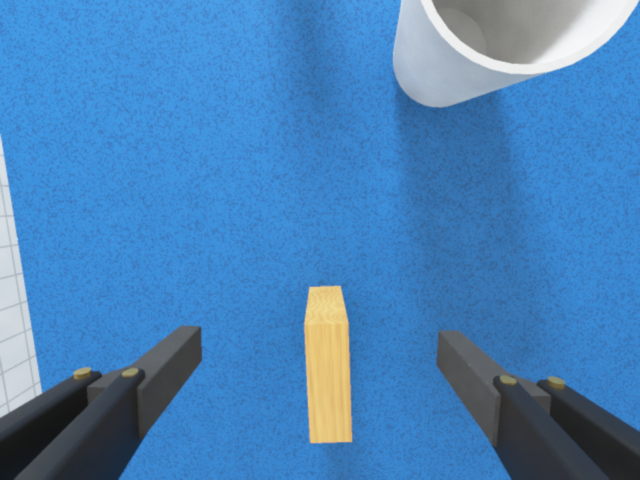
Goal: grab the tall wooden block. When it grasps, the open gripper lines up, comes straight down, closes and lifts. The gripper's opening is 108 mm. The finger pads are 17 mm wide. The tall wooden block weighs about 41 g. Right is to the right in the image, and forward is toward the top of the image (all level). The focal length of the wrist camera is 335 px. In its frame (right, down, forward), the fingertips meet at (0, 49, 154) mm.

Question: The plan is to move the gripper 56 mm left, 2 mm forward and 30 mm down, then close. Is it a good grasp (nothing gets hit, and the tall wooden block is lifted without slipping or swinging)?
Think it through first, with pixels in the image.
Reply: Open fingertips: (119, 316) and (316, 320)
Their height above the table: 28 mm
Way in: a finger hits the tall wooden block at (336, 330).
Answer: No
